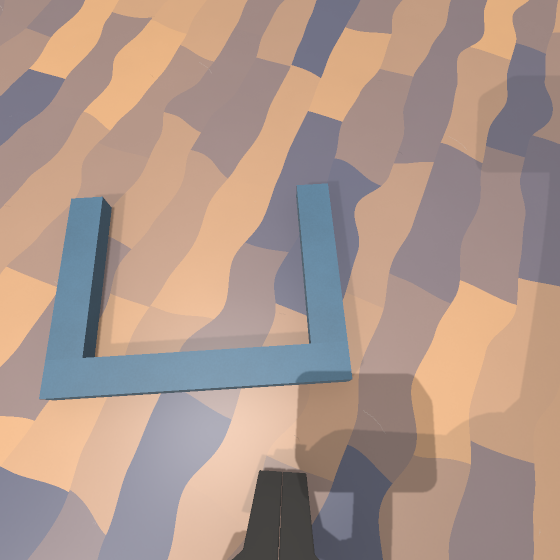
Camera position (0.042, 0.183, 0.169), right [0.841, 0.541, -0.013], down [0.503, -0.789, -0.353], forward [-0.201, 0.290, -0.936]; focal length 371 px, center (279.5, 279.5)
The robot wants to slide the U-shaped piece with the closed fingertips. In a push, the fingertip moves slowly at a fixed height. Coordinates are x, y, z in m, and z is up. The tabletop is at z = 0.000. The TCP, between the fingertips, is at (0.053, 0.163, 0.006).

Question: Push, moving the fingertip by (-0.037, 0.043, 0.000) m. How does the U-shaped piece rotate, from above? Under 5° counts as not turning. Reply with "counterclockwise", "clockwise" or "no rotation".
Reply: counterclockwise
